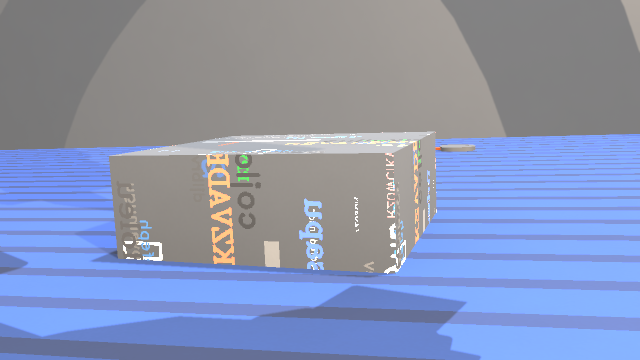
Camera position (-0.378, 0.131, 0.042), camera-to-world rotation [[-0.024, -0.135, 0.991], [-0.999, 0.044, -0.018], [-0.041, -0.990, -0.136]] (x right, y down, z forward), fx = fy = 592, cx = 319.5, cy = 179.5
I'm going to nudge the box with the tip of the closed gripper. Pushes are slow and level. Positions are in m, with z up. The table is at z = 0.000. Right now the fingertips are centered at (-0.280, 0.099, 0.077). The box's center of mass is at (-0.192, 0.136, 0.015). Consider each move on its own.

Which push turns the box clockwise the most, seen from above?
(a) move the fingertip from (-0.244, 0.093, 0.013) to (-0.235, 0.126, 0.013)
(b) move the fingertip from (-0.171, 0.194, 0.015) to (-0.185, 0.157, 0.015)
(a)

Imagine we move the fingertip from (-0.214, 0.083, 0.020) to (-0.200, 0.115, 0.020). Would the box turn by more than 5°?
No

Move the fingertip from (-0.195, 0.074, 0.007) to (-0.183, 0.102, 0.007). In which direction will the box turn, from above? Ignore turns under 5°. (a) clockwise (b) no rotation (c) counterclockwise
c

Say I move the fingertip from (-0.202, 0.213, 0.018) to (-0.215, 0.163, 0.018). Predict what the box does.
It slides, and turns counterclockwise by about 20° (seen from above).

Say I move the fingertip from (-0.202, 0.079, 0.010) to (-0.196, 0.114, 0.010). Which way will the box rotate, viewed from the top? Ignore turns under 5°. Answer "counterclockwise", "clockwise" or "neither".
neither
